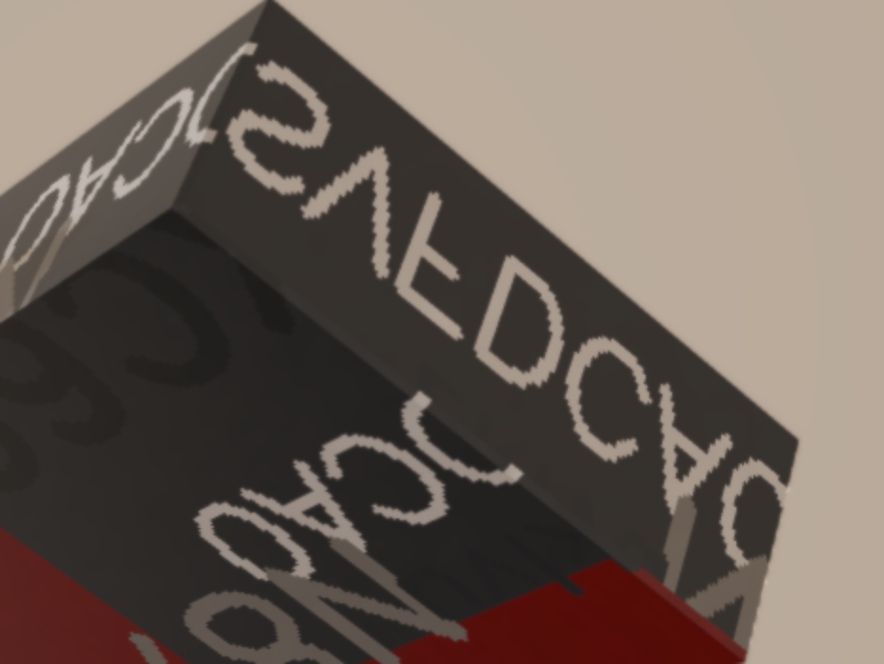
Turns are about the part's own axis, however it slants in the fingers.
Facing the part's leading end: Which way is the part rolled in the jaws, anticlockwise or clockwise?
Clockwise

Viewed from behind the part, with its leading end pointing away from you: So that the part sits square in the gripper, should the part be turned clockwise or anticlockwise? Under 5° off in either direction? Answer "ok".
Clockwise
